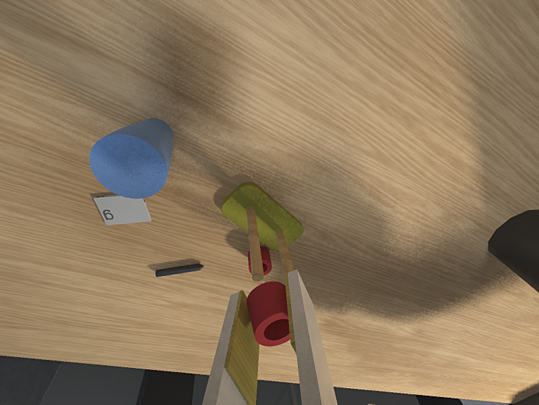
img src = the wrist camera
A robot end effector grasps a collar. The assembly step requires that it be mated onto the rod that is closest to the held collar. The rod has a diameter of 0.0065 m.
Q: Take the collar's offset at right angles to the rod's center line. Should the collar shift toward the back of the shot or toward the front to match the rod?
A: Toward the back

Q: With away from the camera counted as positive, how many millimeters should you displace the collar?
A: 8.4 mm

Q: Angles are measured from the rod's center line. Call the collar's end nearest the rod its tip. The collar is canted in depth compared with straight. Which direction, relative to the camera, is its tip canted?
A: Away from the camera

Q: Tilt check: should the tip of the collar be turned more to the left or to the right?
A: right

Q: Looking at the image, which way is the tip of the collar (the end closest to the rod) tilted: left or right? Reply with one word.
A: left

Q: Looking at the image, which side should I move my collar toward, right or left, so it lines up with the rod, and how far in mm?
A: Left, 3.5 mm
